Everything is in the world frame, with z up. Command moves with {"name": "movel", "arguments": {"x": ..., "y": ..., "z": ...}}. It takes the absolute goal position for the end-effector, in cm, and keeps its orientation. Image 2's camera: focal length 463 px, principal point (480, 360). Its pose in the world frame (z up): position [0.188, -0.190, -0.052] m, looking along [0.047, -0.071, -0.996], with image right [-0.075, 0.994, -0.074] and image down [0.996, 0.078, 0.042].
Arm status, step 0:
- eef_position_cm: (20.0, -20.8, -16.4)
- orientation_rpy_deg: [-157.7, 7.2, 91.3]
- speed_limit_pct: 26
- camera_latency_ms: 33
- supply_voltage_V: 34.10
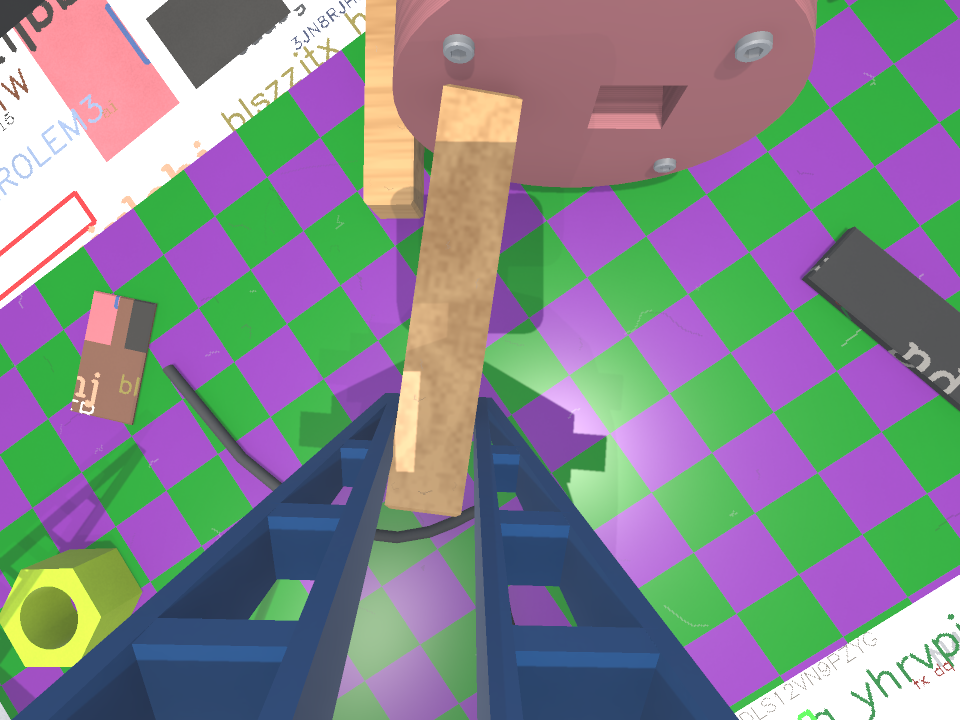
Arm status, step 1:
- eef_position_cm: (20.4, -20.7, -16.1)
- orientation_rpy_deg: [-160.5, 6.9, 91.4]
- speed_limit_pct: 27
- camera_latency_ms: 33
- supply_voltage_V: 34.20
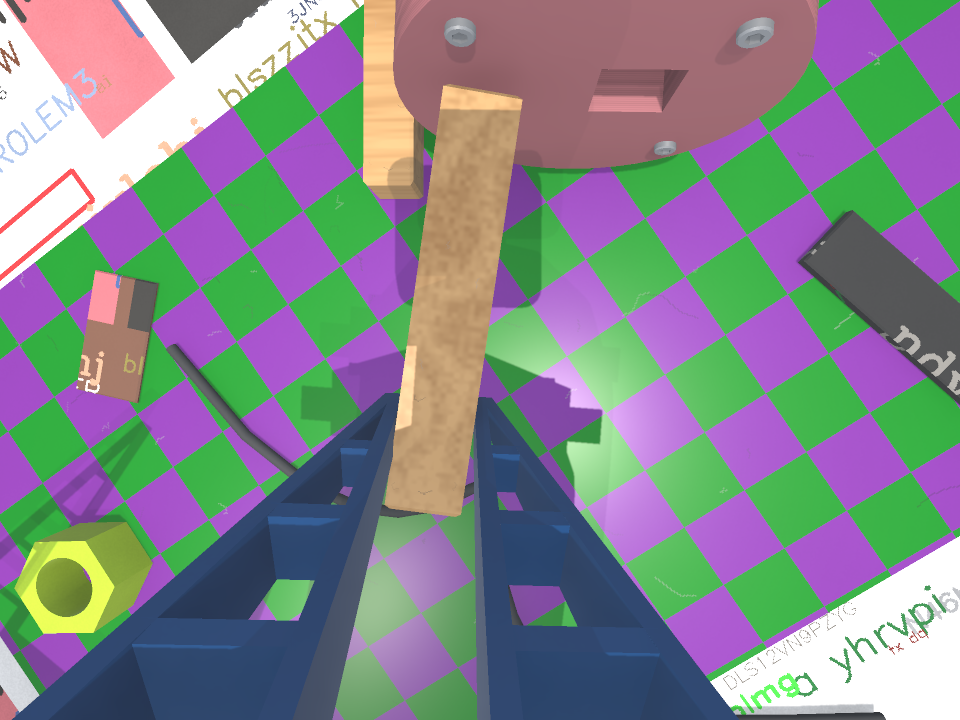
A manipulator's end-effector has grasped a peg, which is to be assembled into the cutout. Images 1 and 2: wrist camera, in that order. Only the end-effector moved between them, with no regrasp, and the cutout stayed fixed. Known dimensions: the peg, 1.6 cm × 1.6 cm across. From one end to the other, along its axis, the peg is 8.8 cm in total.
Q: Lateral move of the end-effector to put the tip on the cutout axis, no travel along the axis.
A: {"name": "movel", "arguments": {"x": 20.3, "y": -17.4, "z": -16.4}}

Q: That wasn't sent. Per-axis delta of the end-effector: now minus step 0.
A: (0.4, 0.1, 0.3)

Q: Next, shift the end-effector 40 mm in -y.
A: {"name": "movel", "arguments": {"x": 20.4, "y": -24.7, "z": -16.1}}
